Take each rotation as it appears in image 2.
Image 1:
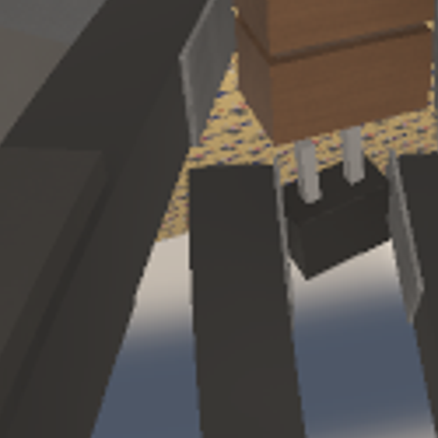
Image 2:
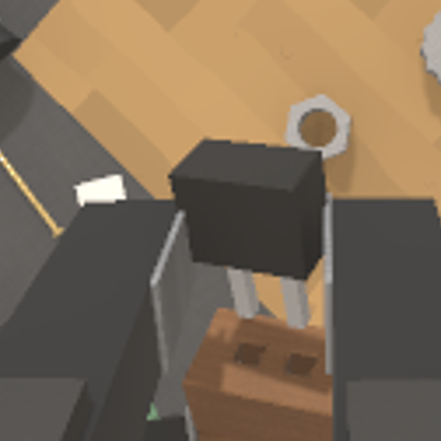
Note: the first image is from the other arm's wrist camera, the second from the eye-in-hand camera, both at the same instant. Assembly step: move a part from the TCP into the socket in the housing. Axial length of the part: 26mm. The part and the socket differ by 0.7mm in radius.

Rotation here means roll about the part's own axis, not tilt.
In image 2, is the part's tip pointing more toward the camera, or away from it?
Away
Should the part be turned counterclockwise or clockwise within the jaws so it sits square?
Counterclockwise
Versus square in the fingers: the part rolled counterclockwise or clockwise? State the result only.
Clockwise
